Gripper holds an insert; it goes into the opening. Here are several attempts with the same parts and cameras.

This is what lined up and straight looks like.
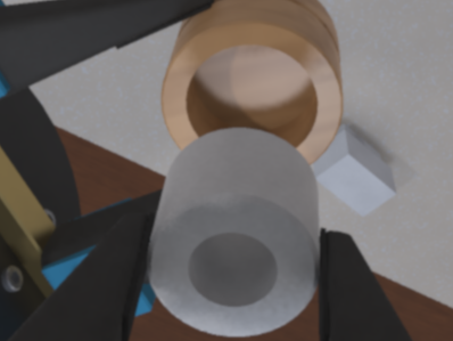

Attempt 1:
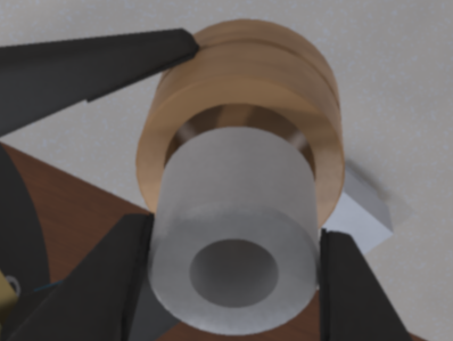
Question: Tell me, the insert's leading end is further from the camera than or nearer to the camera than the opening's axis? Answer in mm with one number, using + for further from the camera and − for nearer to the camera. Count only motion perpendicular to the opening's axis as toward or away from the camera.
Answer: 0
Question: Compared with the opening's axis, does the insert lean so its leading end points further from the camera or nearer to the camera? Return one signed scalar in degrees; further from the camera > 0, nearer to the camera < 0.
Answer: -5.5
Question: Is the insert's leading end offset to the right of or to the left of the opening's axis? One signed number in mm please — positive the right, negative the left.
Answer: 0
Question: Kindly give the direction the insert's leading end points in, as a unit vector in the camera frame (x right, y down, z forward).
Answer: [-0.01, -0.43, 0.90]

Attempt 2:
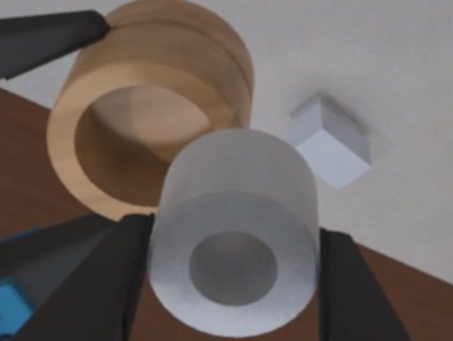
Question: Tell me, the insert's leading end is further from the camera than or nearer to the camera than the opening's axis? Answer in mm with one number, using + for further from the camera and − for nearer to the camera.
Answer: -3
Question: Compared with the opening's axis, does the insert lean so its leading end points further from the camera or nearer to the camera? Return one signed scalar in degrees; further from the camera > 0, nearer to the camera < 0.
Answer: 4.8
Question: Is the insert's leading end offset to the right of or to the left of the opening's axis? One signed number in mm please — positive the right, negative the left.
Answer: 15
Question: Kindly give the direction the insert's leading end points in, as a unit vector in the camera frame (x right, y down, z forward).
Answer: [0.02, -0.34, 0.94]

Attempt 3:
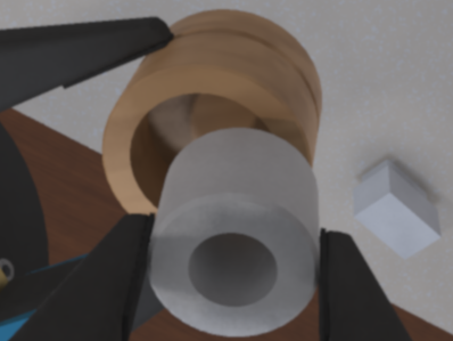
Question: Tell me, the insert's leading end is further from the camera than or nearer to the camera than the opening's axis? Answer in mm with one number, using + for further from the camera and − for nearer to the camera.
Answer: 1
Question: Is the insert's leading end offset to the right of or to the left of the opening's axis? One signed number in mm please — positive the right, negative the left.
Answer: 7
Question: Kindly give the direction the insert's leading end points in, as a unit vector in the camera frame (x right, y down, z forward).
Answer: [0.03, -0.36, 0.93]

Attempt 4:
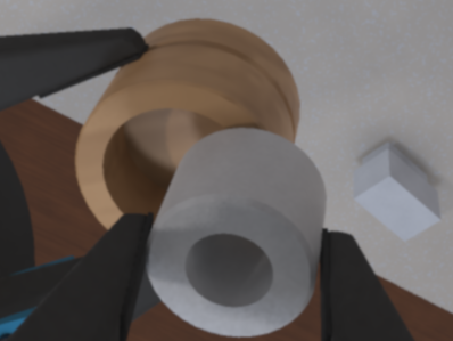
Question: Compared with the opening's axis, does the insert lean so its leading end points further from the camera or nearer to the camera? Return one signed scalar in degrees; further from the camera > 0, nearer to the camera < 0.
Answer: 0.0
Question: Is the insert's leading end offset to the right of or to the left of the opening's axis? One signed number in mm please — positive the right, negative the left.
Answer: 11
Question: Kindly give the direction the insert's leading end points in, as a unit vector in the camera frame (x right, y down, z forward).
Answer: [0.13, -0.36, 0.92]

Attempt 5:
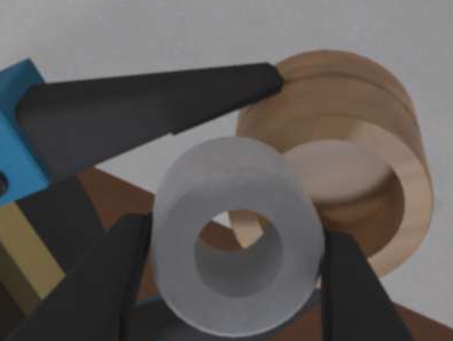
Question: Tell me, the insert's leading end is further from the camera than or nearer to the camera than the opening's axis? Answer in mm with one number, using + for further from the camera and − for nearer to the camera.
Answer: -2
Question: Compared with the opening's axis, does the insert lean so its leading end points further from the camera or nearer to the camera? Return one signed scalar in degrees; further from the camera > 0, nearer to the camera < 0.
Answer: 17.1
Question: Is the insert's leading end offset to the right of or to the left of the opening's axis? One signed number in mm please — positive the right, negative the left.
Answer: -15
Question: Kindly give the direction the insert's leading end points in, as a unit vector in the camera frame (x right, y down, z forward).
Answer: [-0.11, -0.07, 0.99]

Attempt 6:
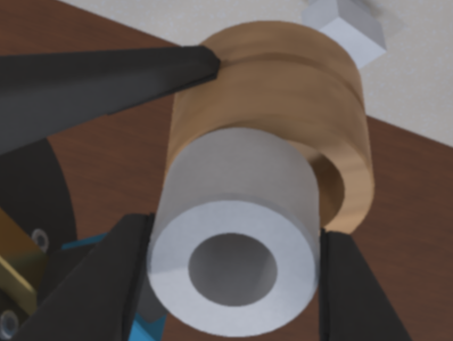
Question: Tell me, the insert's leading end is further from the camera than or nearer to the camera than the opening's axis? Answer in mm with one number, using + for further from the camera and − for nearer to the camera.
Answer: -3
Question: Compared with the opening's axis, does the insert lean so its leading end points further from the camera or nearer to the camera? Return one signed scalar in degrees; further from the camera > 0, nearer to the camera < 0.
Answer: 14.1
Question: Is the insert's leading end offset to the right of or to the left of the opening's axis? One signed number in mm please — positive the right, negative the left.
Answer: -4
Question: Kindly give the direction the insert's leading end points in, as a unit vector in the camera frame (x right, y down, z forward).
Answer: [0.03, -0.36, 0.93]

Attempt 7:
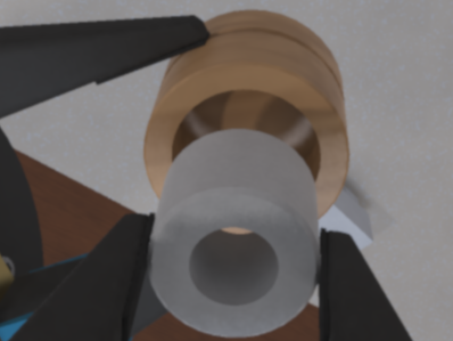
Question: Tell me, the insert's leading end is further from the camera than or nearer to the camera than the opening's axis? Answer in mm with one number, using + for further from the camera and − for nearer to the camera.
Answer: 2
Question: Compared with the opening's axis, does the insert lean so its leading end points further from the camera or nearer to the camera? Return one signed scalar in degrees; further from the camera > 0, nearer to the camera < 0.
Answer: 1.7
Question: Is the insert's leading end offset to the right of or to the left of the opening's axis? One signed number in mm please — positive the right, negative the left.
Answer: 0
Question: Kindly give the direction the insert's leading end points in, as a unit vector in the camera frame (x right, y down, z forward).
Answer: [0.01, -0.30, 0.96]
